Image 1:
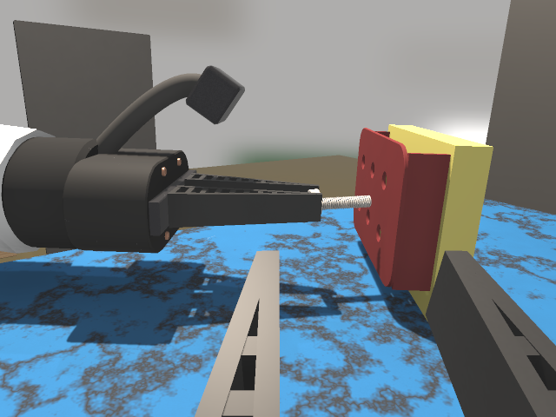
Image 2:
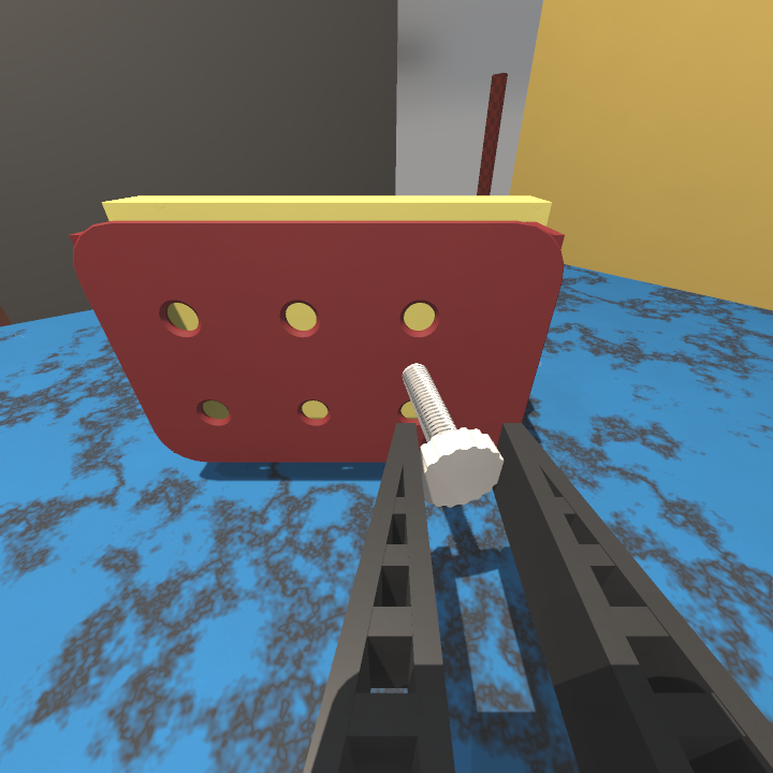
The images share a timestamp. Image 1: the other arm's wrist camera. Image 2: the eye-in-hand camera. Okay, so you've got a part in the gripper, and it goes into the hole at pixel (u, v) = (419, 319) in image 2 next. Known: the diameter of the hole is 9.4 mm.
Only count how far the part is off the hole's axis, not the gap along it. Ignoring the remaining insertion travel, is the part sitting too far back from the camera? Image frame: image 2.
Yes.
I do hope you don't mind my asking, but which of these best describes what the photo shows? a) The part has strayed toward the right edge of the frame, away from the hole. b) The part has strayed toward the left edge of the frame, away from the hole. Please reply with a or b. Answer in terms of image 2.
b
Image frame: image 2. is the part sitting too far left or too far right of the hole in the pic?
too far left
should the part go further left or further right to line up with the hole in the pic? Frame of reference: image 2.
further right
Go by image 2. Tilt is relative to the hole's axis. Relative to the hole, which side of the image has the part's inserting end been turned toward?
Left
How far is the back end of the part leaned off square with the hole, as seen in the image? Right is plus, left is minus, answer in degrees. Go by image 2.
10°
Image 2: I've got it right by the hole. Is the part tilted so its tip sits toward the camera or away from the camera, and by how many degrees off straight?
Tip toward the camera, 4°
